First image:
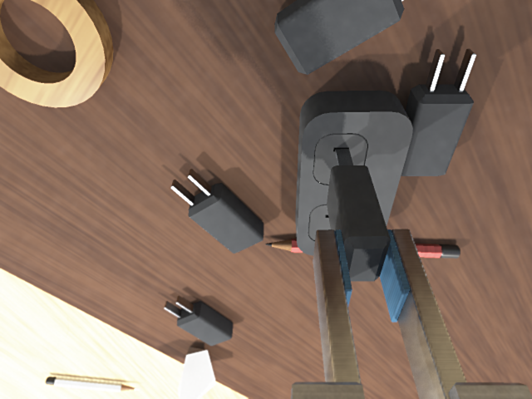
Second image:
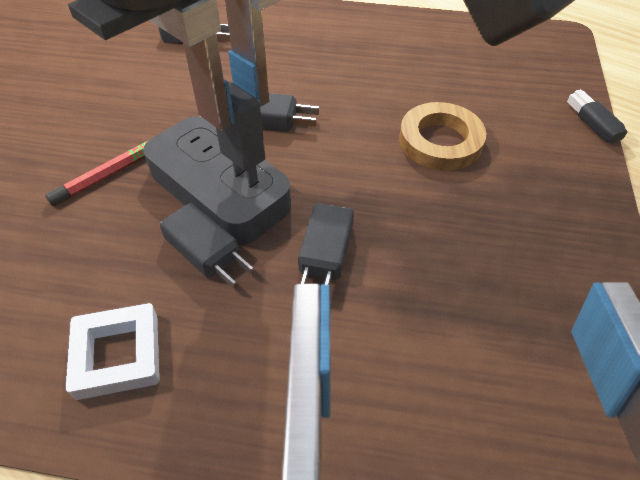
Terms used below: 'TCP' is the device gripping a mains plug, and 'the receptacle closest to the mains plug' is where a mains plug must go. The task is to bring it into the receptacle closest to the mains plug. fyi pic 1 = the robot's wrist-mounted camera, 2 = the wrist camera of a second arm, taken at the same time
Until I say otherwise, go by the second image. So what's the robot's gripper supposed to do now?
It's lined up and straight, so push it straight in.
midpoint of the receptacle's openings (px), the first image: (339, 160)
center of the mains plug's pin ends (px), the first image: (340, 160)
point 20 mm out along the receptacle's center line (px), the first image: (345, 188)
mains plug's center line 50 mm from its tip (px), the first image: (358, 240)
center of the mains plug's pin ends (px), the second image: (246, 178)
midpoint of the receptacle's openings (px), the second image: (246, 178)
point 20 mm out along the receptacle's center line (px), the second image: (243, 154)
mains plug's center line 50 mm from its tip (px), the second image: (236, 112)
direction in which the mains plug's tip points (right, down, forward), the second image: [0.00, 0.61, 0.79]
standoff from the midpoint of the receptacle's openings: 0 mm
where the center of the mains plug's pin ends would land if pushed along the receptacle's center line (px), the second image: (246, 178)
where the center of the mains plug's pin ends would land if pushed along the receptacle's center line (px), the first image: (340, 160)
